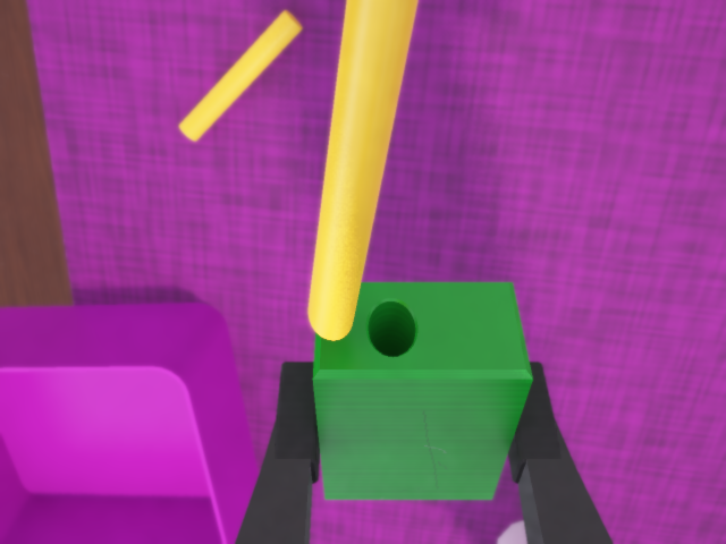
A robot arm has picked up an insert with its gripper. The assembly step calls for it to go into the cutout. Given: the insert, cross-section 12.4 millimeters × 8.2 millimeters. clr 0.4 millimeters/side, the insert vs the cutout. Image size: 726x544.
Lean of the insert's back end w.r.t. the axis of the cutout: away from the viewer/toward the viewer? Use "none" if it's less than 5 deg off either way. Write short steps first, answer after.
If it were straight, the insert would be seen about 39° from end-on
It's seen about 42° from end-on
Its back end leans 42 - 39 = 3° away from the viewer, so its tip points toward the viewer
Final answer: none
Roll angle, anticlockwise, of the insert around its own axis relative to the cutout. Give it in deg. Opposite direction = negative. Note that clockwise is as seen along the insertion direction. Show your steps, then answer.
Across its tip, its midline runs from [308, 312] to [353, 313]
Matched to the cutout, that would run from [308, 311] to [353, 315]
So it's rolled about 6° anticlockwise
Final answer: 6
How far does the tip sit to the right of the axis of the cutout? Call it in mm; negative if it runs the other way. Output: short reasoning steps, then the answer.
Tip at [330, 313], cutout at [391, 326]
Gap along the axis ≈ 5.7 mm
Pushed straight in, it lands at [331, 332]
Its miss has a component of 60.1 px to the left
Scale that way ≈ 5.36 px/mm
Offset = 60.1 / 5.36 = 11.2 mm
Final answer: -11.2
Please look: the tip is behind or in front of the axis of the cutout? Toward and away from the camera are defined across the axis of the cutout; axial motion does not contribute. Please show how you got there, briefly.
Tip at [330, 313], cutout at [391, 326]
Gap along the axis ≈ 5.7 mm
Pushed straight in, it lands at [331, 332]
Its miss has a component of 6.1 px toward the viewer
Scale that way ≈ 4.25 px/mm
Offset = 6.1 / 4.25 = 1.4 mm
Final answer: In front
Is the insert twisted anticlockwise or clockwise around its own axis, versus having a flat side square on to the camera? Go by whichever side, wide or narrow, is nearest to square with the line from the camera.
Anticlockwise
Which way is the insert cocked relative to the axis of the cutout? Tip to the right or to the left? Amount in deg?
8 deg left
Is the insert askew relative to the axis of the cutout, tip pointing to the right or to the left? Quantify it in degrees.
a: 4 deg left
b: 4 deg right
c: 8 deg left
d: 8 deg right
c
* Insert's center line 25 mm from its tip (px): [348, 205]
